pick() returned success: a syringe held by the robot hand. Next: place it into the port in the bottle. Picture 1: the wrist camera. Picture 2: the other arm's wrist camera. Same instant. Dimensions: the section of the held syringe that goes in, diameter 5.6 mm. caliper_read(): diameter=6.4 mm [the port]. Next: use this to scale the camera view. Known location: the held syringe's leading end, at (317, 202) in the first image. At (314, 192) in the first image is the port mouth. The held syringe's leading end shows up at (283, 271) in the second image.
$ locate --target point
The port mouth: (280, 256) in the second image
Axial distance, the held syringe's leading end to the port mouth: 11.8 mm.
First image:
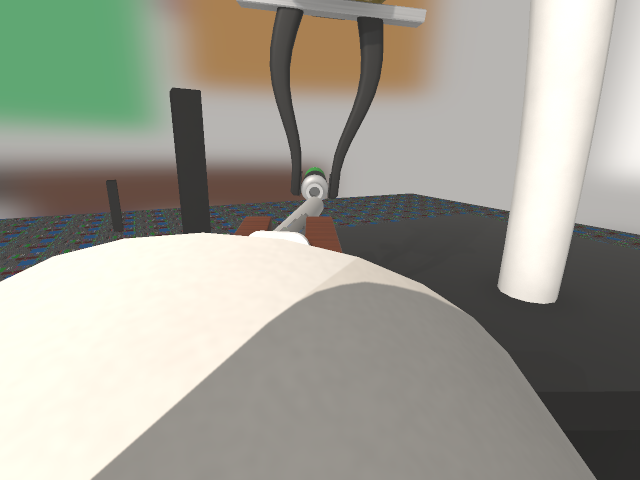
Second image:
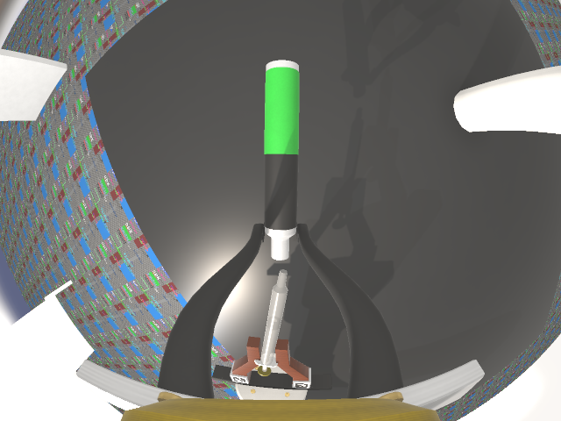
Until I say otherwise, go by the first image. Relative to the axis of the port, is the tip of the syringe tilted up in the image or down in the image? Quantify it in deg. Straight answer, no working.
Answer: 0°
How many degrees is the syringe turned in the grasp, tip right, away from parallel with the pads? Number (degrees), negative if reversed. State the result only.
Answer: 8
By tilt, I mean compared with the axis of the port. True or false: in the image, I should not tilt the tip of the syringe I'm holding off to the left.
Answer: False
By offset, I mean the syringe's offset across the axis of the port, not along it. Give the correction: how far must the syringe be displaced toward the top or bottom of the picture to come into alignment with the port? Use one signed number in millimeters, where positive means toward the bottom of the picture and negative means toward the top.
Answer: -4.0 mm
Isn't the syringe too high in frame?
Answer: No
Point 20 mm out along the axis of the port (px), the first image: (314, 197)
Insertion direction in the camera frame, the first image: [-0.01, -0.27, 0.96]
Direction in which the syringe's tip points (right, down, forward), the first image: [0.13, -0.27, 0.96]
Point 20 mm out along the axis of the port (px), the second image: (279, 285)
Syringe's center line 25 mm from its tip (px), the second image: (277, 303)
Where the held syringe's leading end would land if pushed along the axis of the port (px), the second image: (283, 253)
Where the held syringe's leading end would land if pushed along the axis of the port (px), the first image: (317, 198)
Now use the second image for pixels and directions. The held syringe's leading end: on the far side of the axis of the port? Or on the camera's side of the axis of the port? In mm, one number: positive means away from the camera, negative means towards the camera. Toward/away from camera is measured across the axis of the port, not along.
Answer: 3.8
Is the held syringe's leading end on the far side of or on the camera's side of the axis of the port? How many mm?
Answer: 3.8 mm to the far side
